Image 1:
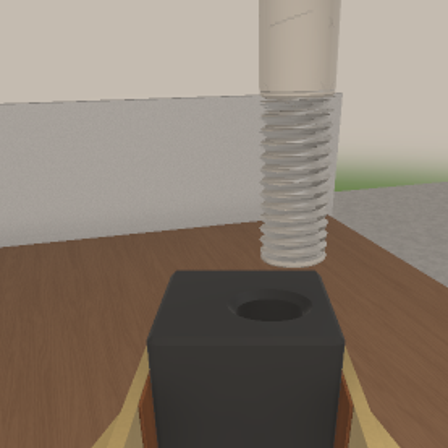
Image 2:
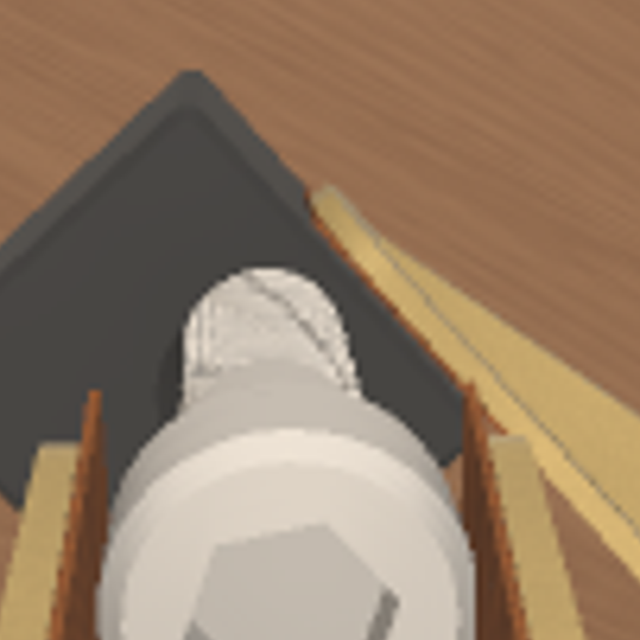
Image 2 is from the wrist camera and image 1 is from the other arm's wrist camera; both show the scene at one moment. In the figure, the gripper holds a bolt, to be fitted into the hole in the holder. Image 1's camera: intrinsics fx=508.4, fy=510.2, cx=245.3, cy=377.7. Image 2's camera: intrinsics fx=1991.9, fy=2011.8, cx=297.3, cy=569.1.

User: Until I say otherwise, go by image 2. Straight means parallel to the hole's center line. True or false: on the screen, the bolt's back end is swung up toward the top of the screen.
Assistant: False
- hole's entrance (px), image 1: (269, 304)
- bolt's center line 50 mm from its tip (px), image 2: (280, 515)
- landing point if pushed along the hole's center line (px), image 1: (291, 296)
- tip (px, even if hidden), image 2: (264, 347)
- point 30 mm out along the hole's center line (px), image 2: (261, 477)
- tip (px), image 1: (292, 257)
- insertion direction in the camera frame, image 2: [-0.04, -0.32, 0.95]
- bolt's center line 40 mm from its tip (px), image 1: (298, 60)
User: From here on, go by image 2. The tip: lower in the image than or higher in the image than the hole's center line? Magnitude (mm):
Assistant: higher, 7.3 mm
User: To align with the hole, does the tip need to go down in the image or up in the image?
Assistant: down
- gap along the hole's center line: 9.8 mm
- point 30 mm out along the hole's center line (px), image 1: (273, 170)
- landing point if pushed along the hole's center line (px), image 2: (262, 326)
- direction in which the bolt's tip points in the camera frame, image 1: [0.02, 0.85, 0.52]
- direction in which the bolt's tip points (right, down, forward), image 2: [-0.04, -0.35, 0.94]
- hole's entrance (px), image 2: (255, 396)
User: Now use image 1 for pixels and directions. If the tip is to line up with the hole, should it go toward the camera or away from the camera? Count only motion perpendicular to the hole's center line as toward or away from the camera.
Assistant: toward
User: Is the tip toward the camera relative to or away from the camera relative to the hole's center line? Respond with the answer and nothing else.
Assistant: away
